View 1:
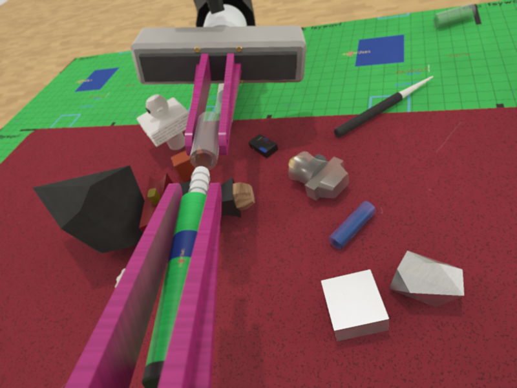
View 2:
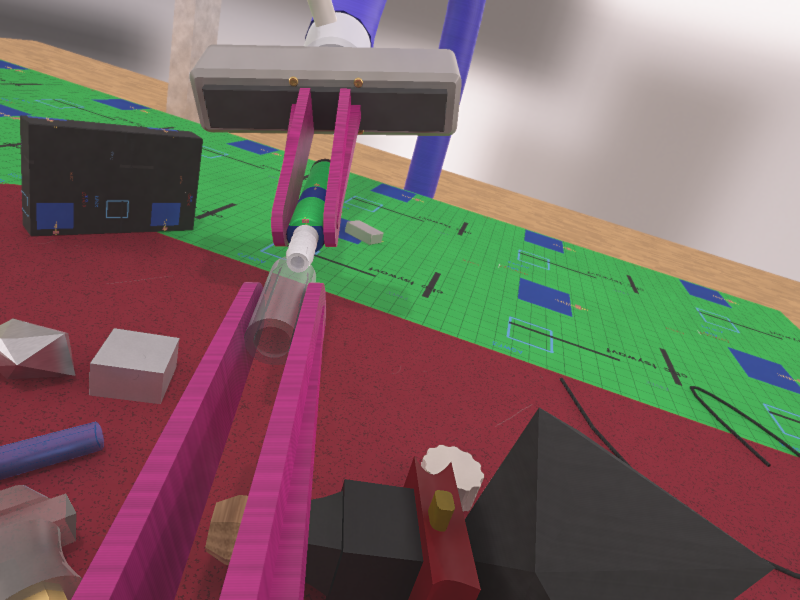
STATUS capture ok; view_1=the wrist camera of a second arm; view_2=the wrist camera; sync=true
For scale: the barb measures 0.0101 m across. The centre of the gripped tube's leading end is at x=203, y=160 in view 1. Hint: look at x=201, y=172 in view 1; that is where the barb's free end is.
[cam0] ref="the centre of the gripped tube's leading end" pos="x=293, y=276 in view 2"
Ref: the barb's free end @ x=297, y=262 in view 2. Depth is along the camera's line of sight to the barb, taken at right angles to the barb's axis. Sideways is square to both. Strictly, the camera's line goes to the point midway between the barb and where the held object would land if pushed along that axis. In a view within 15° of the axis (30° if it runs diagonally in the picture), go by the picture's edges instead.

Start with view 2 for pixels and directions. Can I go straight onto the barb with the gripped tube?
Yes. It's lined up and straight, so slide it straight on.
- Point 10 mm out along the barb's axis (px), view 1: x=203, y=160
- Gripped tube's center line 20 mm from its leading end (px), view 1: x=207, y=139
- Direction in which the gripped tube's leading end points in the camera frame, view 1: [0.01, 0.69, -0.73]
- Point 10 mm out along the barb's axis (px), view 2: x=293, y=275
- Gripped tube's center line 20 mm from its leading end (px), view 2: x=284, y=305
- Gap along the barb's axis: 10.5 mm
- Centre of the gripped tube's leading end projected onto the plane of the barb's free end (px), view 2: x=297, y=262
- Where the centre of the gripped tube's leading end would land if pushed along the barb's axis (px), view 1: x=201, y=172
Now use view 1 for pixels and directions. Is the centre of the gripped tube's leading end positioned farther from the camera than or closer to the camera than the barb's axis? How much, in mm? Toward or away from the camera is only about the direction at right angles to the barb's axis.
0.0 mm
